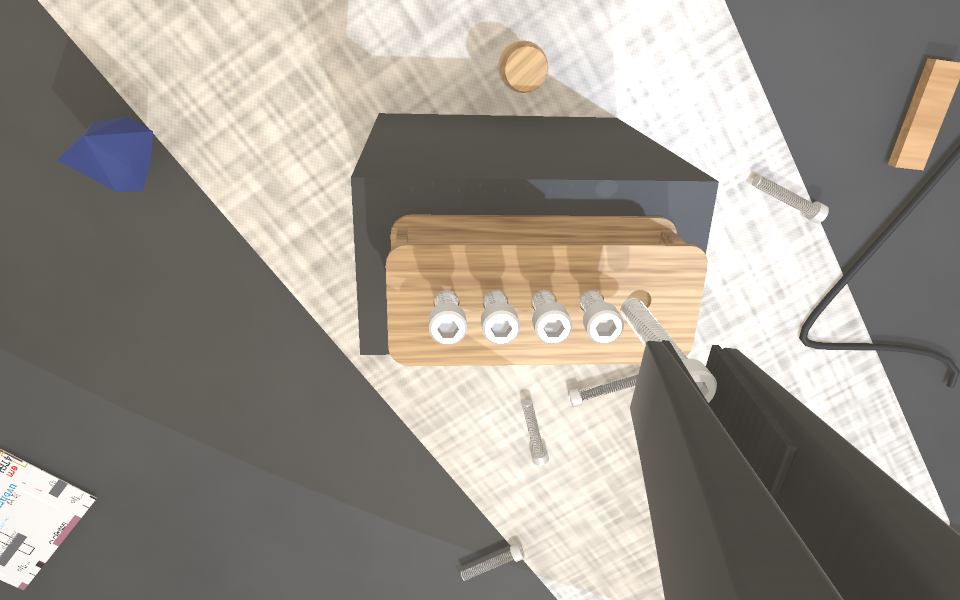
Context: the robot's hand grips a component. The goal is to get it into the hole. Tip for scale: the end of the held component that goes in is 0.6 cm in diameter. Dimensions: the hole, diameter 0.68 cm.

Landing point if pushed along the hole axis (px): (621, 293)

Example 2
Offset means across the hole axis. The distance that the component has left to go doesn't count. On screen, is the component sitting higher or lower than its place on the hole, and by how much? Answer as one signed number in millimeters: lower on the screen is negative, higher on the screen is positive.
+2.6 mm

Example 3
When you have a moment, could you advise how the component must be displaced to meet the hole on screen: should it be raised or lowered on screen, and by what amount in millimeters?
Lowered, 2.6 mm
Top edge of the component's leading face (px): (632, 297)

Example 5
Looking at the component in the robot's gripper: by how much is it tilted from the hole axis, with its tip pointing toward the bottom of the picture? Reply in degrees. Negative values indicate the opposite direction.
0
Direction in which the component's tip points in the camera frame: [-0.12, -0.42, 0.90]
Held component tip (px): (631, 307)

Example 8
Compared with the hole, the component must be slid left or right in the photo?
Right
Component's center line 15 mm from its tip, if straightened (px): (649, 334)

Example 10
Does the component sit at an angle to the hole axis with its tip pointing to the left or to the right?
Left

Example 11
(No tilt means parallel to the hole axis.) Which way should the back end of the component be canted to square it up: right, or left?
It should be canted left.
